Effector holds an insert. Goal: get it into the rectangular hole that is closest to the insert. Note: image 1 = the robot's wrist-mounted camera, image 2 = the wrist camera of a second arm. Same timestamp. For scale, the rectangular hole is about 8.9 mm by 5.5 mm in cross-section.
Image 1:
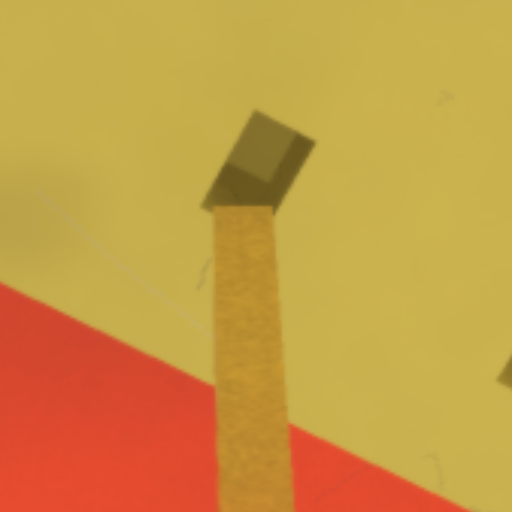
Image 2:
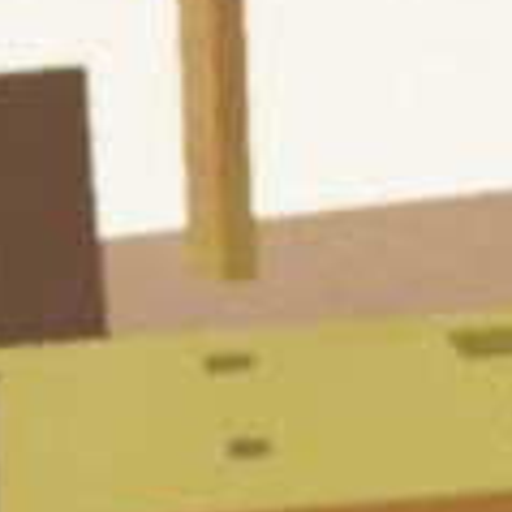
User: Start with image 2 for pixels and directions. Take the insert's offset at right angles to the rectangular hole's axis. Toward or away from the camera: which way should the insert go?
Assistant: Toward the camera
